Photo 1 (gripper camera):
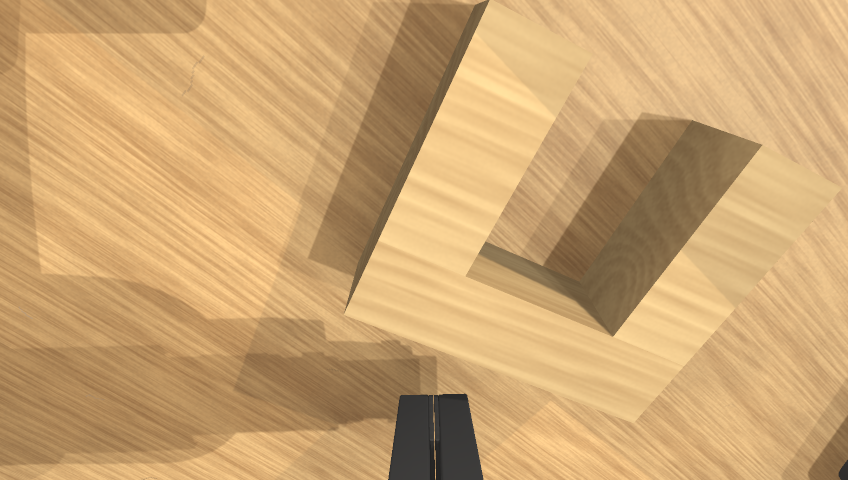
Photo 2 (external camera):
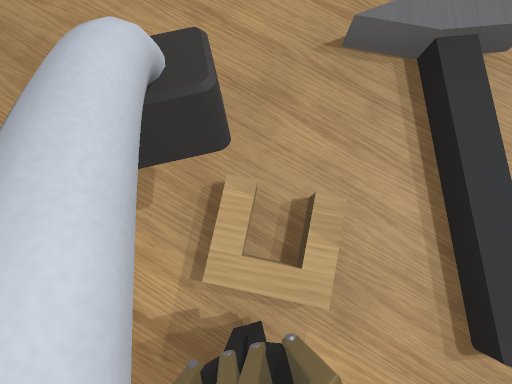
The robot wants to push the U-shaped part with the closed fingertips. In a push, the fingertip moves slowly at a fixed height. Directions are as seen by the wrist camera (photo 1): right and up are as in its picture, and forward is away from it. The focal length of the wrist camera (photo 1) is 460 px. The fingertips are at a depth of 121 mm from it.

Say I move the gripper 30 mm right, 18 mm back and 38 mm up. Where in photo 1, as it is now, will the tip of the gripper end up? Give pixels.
(569, 289)

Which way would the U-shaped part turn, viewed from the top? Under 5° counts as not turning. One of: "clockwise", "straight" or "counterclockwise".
counterclockwise
